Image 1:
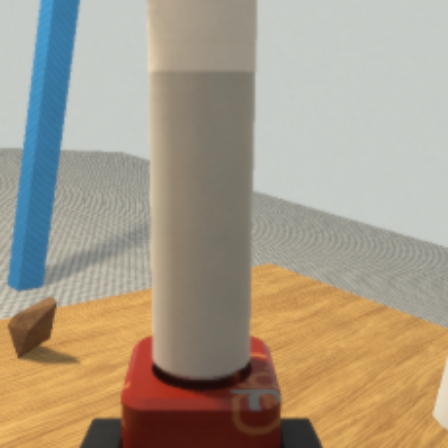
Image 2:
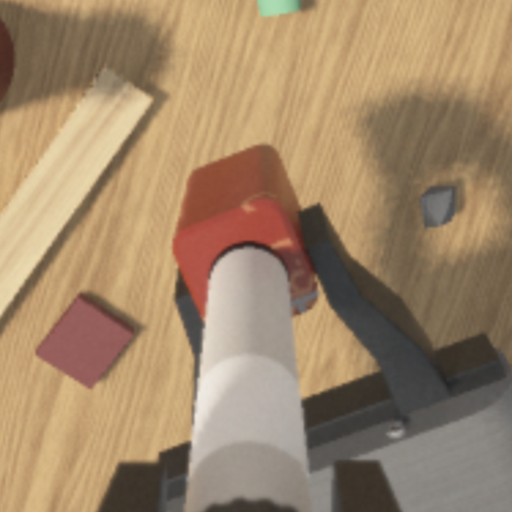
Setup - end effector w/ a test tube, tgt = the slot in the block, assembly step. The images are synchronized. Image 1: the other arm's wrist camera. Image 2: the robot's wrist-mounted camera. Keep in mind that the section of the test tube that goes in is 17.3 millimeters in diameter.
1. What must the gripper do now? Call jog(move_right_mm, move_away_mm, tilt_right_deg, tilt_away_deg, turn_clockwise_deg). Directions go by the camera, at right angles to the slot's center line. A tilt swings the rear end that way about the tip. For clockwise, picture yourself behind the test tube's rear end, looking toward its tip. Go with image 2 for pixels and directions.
jog(0.0, -0.3, 0, 0, 0)
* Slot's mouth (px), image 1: (202, 367)
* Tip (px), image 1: (201, 360)
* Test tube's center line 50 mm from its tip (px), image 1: (202, 71)
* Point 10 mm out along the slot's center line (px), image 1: (202, 314)
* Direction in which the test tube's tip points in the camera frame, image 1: [0.00, 0.98, 0.22]
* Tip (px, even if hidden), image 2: (249, 283)
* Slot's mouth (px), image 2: (249, 279)
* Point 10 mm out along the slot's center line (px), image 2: (248, 297)
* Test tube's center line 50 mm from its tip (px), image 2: (248, 402)
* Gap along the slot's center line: 1.5 mm
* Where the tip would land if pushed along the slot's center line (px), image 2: (249, 280)
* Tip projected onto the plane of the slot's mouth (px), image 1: (201, 367)
